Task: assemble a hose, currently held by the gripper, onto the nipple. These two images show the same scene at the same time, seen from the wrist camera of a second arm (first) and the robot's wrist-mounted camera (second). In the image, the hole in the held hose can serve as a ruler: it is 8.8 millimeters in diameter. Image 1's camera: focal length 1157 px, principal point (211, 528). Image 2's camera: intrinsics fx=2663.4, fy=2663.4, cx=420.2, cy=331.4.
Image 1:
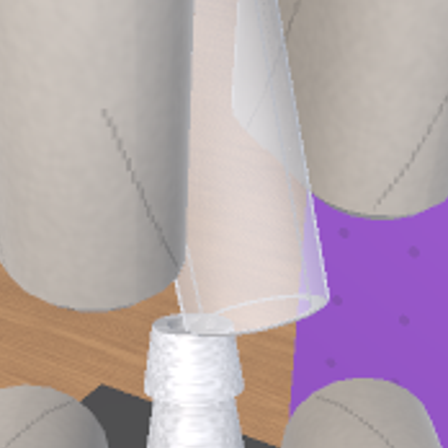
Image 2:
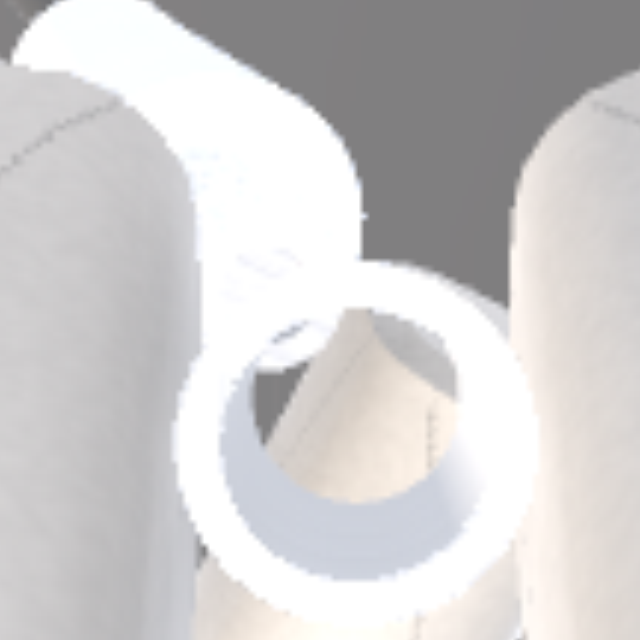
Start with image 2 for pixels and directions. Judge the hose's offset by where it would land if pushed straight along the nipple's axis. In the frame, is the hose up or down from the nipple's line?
It's down from the line in the frame.
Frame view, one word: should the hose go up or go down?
up
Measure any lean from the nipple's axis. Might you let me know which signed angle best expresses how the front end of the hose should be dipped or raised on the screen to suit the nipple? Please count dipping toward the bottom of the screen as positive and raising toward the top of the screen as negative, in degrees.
-8°
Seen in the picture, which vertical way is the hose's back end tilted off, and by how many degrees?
Up, 8°
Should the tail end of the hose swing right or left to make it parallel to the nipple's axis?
right
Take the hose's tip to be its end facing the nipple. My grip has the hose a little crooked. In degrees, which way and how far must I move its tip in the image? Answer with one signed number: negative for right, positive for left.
9°
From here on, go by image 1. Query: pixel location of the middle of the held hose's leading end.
(257, 314)
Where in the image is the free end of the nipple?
(192, 323)
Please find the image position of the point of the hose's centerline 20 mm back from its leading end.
(203, 46)
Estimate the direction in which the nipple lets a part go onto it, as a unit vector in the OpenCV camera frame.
[0.02, 0.90, 0.44]
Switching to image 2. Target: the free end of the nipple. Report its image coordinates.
(268, 294)
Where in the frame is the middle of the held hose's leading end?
(356, 398)
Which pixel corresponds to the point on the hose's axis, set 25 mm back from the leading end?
(356, 441)
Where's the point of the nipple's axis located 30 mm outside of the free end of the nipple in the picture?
(381, 440)
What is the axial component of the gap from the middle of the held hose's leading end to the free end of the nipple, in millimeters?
1 mm
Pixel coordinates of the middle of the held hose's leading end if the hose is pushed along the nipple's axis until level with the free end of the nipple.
(351, 393)
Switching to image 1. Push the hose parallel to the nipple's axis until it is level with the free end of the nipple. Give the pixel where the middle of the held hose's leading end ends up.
(257, 330)
